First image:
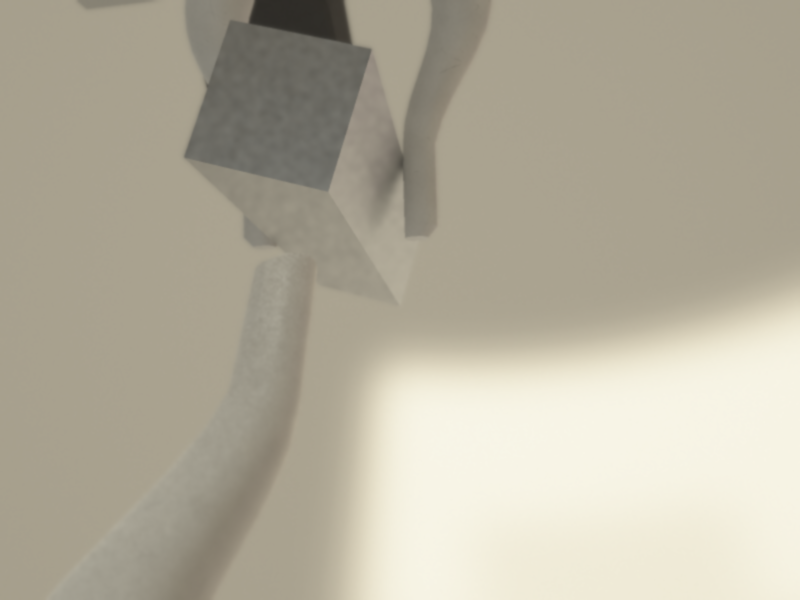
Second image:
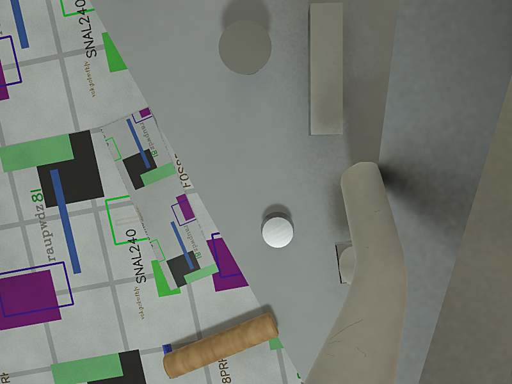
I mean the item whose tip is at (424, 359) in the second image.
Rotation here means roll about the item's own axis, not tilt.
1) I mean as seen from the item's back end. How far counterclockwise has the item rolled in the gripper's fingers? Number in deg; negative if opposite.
17
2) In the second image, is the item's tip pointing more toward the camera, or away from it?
away
